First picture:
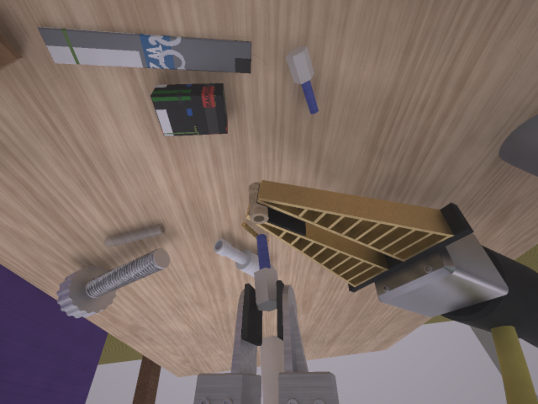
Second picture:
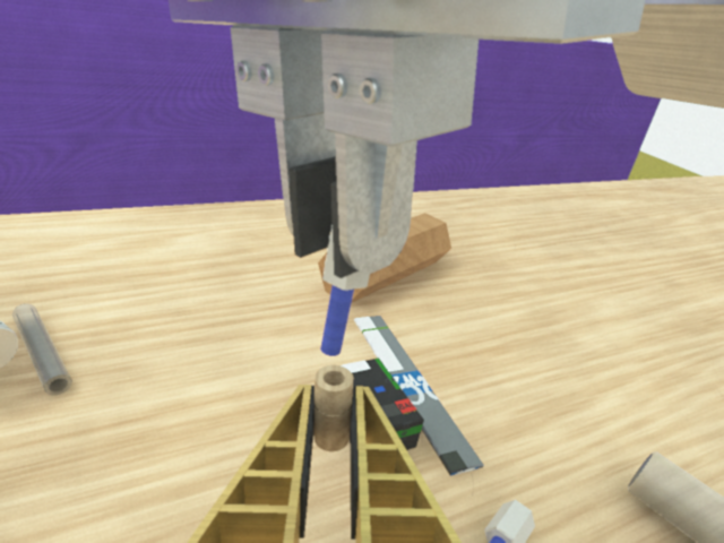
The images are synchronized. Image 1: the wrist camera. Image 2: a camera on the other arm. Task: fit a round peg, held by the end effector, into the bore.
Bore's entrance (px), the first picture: (259, 219)
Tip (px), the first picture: (261, 237)
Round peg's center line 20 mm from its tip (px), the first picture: (265, 270)
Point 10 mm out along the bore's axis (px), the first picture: (260, 234)
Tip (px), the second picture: (330, 349)
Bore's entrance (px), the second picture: (334, 377)
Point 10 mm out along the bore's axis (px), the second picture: (335, 348)
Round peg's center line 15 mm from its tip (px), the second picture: (340, 301)
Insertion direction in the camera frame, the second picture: [-0.05, 0.86, 0.51]
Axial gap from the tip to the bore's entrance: 10.8 mm
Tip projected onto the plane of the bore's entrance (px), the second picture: (329, 380)
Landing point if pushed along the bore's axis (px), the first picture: (260, 220)
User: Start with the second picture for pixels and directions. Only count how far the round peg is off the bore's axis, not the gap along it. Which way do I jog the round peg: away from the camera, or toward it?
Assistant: away
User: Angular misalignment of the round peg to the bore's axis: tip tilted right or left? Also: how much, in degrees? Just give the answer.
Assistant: 7° left
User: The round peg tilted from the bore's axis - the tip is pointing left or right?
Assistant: Left
